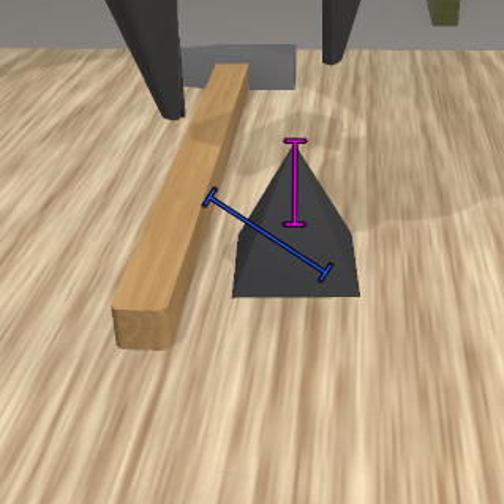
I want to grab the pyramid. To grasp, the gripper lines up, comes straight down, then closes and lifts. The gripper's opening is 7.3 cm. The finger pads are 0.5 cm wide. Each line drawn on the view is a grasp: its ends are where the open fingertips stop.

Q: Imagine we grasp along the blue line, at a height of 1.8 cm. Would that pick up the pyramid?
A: No.
